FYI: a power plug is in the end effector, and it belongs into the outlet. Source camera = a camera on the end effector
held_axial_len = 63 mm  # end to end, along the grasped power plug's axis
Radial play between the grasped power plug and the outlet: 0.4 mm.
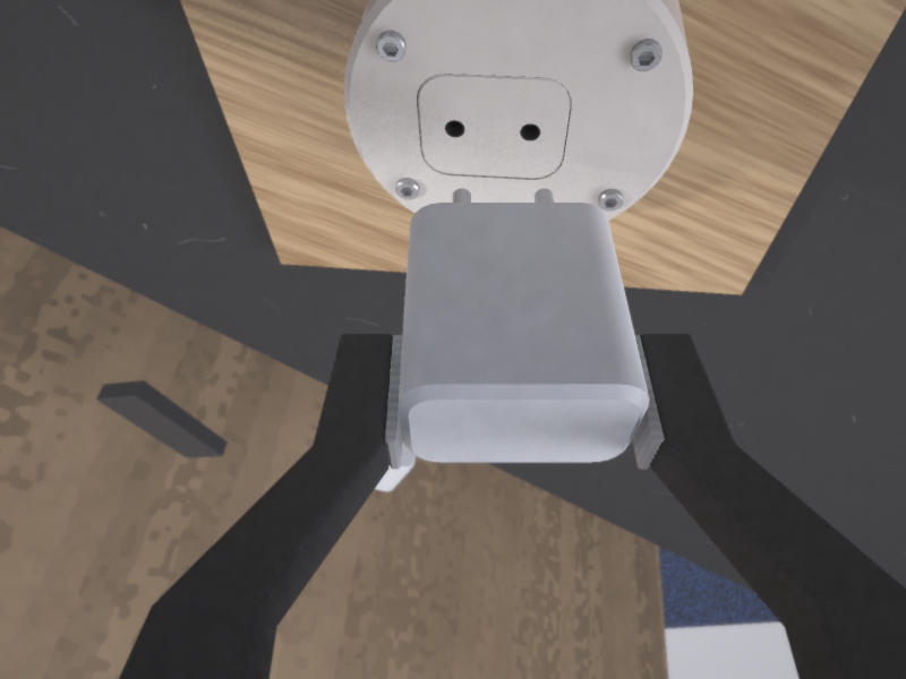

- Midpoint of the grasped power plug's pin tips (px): (502, 194)
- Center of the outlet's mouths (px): (492, 130)
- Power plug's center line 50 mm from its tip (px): (516, 370)
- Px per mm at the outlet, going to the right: 4.0
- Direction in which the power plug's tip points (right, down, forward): [0.00, -0.79, 0.61]
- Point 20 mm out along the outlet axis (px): (486, 184)
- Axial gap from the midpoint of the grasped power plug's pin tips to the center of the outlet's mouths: 21.9 mm
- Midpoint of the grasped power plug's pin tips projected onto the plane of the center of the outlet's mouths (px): (508, 135)
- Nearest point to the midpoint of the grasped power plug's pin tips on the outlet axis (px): (485, 189)
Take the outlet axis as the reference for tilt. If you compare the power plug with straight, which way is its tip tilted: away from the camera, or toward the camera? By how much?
Away from the camera, 3.3 degrees
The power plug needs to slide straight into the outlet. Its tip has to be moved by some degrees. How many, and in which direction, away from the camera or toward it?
3.3 degrees, toward the camera.
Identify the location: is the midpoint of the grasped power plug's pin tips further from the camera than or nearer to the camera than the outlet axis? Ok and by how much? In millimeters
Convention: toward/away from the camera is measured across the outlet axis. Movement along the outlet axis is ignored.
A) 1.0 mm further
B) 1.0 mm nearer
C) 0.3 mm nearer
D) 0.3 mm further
A
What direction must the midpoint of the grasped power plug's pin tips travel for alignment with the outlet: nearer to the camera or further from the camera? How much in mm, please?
Nearer, 1.0 mm
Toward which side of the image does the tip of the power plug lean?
Left
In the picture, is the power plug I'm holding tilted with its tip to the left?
Yes
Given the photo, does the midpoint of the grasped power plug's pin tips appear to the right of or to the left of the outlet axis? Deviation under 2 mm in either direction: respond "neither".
Right
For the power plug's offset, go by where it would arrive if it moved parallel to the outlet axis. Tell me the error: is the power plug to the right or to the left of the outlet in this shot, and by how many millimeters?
To the right, 4.1 millimeters
